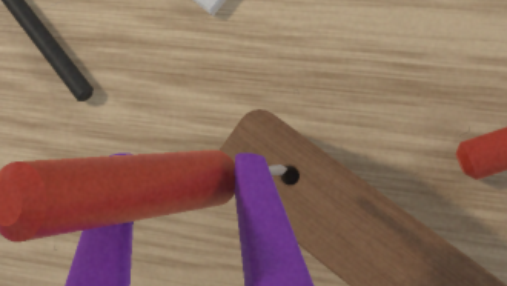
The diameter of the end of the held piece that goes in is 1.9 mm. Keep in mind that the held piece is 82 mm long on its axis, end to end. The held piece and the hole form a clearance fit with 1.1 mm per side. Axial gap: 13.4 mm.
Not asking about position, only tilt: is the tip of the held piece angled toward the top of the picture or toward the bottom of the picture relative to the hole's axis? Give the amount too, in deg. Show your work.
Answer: Tip at [286, 168]
50 mm back along its center line: [151, 185]
If it were straight, that would be at [244, 141]
The difference has a component of 39.9 px toward the bottom of the picture
At about 6.96 px/mm, that's 39.9 / 6.96 = 5.7 mm
Its tail end leans asin(5.7 / 50) = 7° that way, so its tip points toward the top of the picture
Answer: 7° up

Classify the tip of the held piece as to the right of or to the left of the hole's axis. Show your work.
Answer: Tip at [286, 168], hole at [289, 175]
Gap along the axis ≈ 13.4 mm
Pushed straight in, it lands at [293, 173]
Its miss has a component of 4.1 px right
Scale that way ≈ 4.6 px/mm
Offset = 4.1 / 4.6 = 0.9 mm
Answer: right

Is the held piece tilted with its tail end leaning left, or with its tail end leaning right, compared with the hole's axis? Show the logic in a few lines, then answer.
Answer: Tip at [286, 168]
50 mm back along its center line: [151, 185]
If it were straight, that would be at [244, 141]
The difference has a component of 97.5 px left
At about 6.56 px/mm, that's 97.5 / 6.56 = 14.9 mm
Its tail end leans asin(14.9 / 50) = 17° that way, so its tip points right
Answer: left

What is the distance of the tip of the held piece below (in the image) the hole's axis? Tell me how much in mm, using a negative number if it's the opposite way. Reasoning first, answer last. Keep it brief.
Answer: Tip at [286, 168], hole at [289, 175]
Gap along the axis ≈ 13.4 mm
Pushed straight in, it lands at [293, 173]
Its miss has a component of 1.4 px toward the top of the picture
Scale that way ≈ 4.77 px/mm
Offset = 1.4 / 4.77 = 0.3 mm
Answer: -0.3

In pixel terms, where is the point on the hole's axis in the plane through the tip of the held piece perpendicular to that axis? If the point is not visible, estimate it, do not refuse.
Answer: [282, 170]
